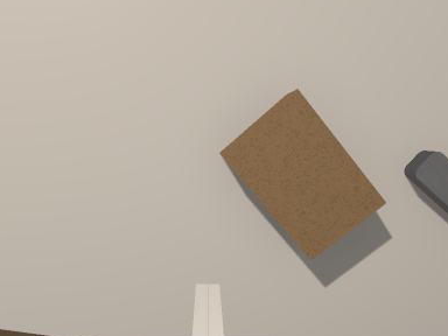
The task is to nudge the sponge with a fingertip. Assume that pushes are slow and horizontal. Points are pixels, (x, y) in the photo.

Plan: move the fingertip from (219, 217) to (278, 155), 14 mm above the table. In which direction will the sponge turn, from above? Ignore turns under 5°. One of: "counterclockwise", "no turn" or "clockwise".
clockwise
